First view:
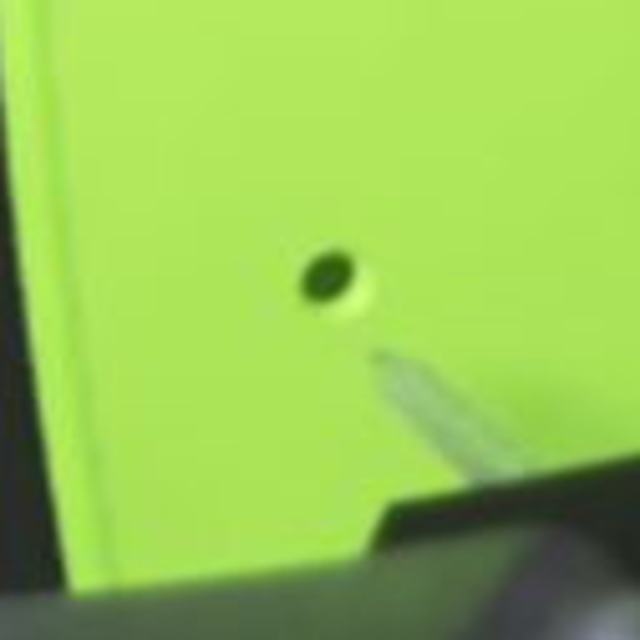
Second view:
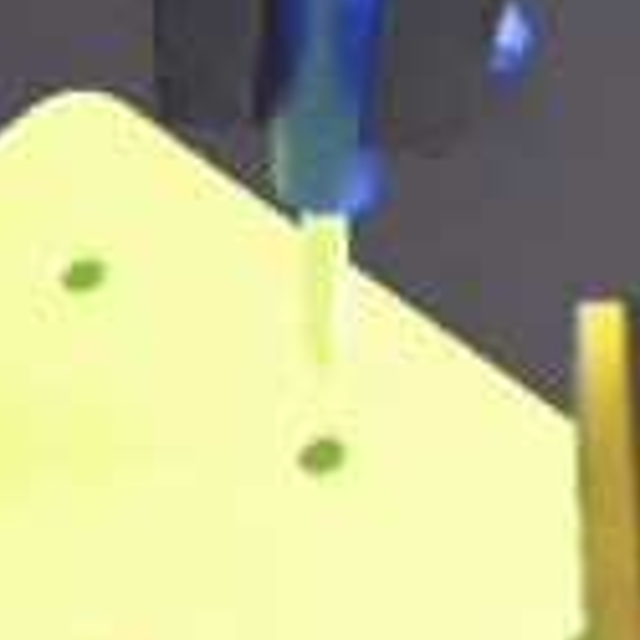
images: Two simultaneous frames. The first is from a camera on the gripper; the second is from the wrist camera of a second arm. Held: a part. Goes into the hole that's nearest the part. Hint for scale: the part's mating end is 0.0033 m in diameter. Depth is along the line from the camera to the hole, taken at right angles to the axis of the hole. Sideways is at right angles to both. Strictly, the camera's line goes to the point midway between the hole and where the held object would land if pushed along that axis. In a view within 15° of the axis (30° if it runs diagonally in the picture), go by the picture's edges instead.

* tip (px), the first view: (370, 350)
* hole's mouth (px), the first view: (336, 284)
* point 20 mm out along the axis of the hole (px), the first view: (475, 413)
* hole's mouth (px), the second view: (317, 452)
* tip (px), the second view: (321, 377)
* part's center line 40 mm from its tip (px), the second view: (327, 43)
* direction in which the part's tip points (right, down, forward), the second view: [-0.04, 0.68, 0.73]
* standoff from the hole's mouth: 8 mm
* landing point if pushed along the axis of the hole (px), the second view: (320, 437)
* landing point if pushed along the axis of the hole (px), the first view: (318, 298)
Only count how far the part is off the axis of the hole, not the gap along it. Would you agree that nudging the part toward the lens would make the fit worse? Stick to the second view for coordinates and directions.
No
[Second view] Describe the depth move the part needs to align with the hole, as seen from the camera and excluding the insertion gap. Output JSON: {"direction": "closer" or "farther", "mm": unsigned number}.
{"direction": "closer", "mm": 1}
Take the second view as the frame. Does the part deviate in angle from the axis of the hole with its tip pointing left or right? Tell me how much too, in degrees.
0 deg
